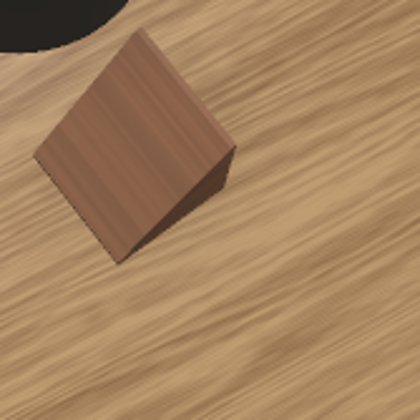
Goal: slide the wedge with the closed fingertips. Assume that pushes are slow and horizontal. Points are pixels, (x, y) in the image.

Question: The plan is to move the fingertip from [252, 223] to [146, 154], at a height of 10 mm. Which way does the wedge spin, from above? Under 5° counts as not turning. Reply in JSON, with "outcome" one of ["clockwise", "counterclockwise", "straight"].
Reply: {"outcome": "straight"}
